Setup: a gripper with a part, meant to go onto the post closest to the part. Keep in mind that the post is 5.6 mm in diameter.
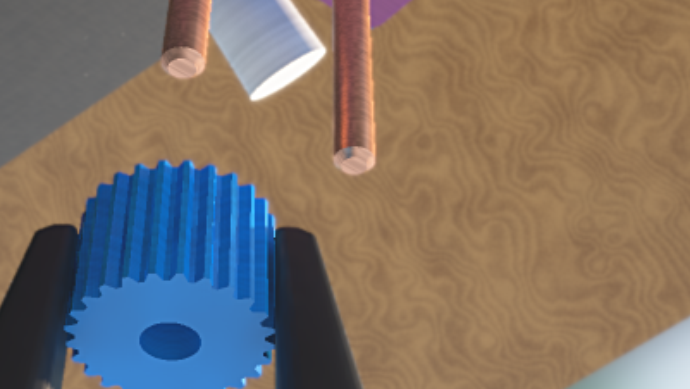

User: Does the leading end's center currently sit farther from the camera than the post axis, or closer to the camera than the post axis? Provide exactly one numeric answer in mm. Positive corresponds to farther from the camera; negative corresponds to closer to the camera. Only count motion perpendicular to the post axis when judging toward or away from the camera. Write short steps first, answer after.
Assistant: Leading end at [178, 227], post at [182, 68]
Gap along the axis ≈ 26.3 mm
Pushed straight on, it lands at [196, 55]
Its miss has a component of 14.8 px closer to the camera
Scale that way ≈ 5.7 px/mm
Offset = 14.8 / 5.7 = 2.6 mm
Final answer: -2.6

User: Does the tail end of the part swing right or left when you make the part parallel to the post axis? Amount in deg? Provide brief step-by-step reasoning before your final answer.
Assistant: Leading end at [178, 227]
10 mm back along its center line: [172, 303]
If it were straight, that would be at [169, 307]
The difference has a component of 2.9 px right
At about 9.91 px/mm, that's 2.9 / 9.91 = 0.3 mm
Its tail end leans asin(0.3 / 10) = 2° that way, so its leading end points left
Final answer: 2° left

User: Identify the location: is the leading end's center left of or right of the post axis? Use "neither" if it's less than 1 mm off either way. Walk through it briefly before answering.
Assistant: Leading end at [178, 227], post at [182, 68]
Gap along the axis ≈ 26.3 mm
Pushed straight on, it lands at [196, 55]
Its miss has a component of 13.1 px right
Scale that way ≈ 8.09 px/mm
Offset = 13.1 / 8.09 = 1.6 mm
Final answer: right

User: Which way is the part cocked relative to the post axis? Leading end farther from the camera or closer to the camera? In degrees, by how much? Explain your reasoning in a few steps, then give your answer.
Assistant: If it were straight, the part would be seen about 53° from end-on
It's seen about 49° from end-on
Its tail end leans 53 - 49 = 4° closer to the camera, so its leading end points farther from the camera
Final answer: 4° farther

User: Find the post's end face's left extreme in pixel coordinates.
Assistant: [167, 67]

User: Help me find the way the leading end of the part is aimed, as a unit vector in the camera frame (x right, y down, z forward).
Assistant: [0.02, -0.63, 0.78]
